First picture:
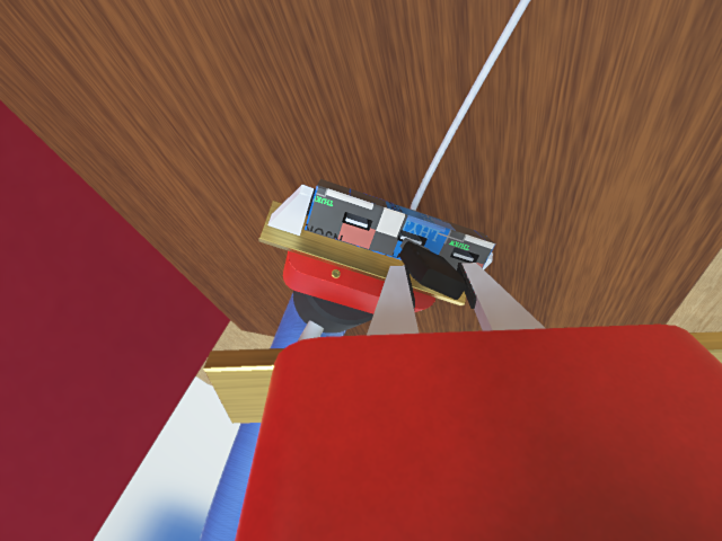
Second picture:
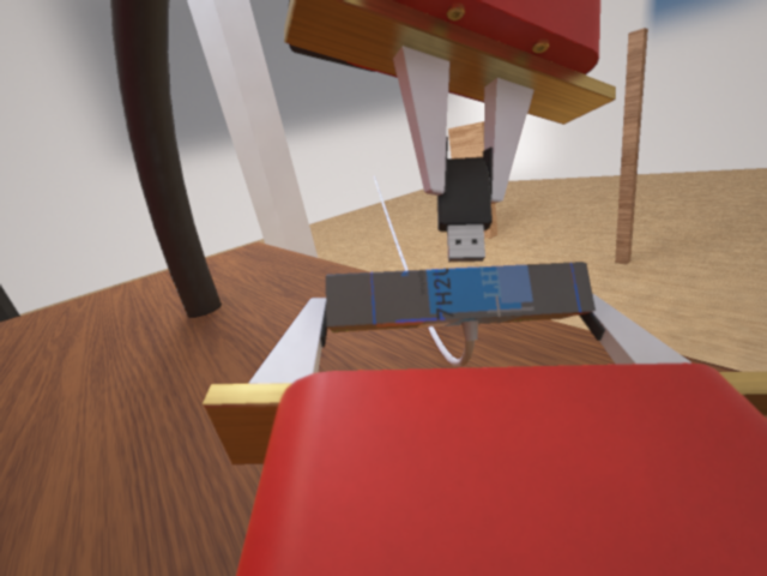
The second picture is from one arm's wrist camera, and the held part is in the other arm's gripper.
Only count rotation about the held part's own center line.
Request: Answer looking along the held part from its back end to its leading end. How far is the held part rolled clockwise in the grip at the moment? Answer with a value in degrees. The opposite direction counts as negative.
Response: +29
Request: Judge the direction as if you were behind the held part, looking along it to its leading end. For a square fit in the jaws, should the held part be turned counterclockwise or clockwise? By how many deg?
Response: counterclockwise, 29°
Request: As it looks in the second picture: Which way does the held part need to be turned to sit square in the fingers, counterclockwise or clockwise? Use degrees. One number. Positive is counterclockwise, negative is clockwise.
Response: -29
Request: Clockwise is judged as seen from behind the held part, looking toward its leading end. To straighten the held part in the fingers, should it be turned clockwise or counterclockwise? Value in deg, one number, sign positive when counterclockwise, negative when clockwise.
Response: +29
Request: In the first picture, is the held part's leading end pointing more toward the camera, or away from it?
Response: away
